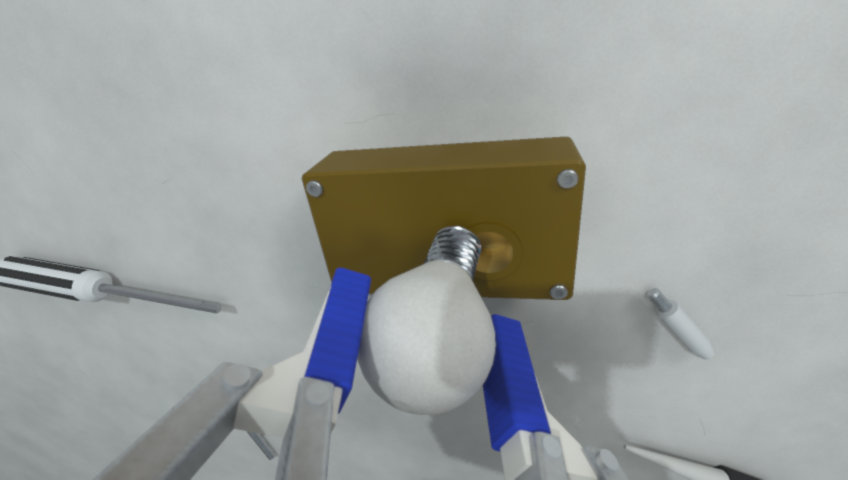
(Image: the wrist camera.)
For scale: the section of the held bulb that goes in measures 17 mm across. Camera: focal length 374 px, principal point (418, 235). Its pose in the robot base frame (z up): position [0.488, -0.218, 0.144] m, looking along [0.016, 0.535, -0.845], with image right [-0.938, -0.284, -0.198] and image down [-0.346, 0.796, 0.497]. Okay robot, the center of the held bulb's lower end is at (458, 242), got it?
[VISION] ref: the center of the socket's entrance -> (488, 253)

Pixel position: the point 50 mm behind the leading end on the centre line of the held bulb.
(413, 374)
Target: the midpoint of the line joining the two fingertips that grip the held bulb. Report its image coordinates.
(426, 308)
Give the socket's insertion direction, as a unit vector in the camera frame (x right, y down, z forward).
[0.20, -0.50, 0.84]
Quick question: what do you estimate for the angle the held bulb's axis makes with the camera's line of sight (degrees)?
47°
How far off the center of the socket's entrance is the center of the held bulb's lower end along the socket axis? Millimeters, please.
3.5 mm
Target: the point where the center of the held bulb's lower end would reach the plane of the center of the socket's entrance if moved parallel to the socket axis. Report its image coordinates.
(459, 237)
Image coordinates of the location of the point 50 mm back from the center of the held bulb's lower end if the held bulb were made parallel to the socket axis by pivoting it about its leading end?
(435, 350)
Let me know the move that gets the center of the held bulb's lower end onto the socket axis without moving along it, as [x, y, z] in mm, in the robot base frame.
[-11.7, 1.9, 0.0]
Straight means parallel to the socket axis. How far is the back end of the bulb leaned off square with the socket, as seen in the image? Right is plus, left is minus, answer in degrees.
-6°
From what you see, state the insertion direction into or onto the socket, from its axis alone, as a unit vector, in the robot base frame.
[0.00, 0.00, -1.00]
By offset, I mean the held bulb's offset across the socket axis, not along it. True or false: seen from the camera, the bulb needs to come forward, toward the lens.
False
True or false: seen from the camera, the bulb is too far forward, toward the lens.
True
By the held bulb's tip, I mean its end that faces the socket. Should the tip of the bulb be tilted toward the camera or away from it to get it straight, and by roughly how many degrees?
Away from the camera, 14°
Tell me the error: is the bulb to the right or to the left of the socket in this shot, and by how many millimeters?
To the left, 10.9 millimeters
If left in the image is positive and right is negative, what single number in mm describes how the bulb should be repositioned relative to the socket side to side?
-10.9 mm
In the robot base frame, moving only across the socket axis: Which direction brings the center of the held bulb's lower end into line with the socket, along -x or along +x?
-x
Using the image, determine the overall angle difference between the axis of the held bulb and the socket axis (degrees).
16°
